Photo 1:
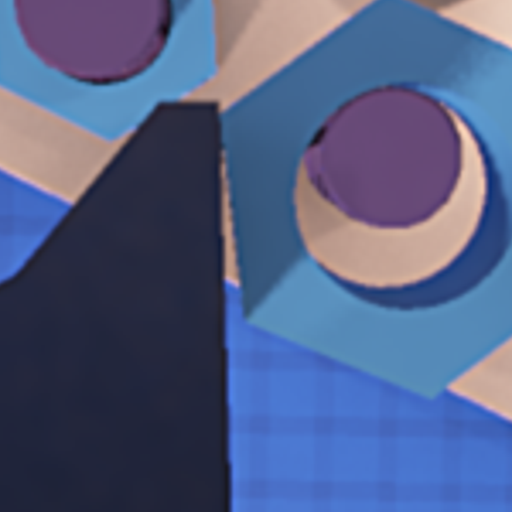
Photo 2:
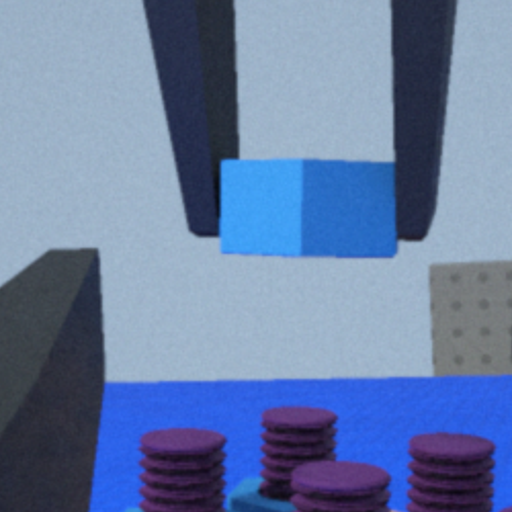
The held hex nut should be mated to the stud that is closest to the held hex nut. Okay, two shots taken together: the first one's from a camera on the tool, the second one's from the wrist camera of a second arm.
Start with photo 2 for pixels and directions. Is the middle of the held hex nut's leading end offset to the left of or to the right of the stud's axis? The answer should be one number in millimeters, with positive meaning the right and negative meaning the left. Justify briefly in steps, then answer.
Leading end at (312, 253), stud at (341, 471)
Gap along the axis ≈ 42.2 mm
Pushed straight on, it lands at (307, 470)
Its miss has a component of 33.7 px to the left
Scale that way ≈ 5.15 px/mm
Offset = 33.7 / 5.15 = 6.5 mm
Final answer: -6.5
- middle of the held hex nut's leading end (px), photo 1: (385, 186)
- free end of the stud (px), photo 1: (392, 158)
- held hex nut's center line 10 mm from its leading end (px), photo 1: (398, 192)
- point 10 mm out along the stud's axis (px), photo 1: (403, 160)
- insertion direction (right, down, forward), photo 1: [-0.10, -0.05, 0.99]
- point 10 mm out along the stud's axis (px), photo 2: (342, 420)
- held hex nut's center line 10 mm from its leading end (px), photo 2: (313, 201)
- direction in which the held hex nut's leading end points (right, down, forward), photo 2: [-0.02, 1.00, 0.09]
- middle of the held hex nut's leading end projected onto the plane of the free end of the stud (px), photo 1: (345, 169)
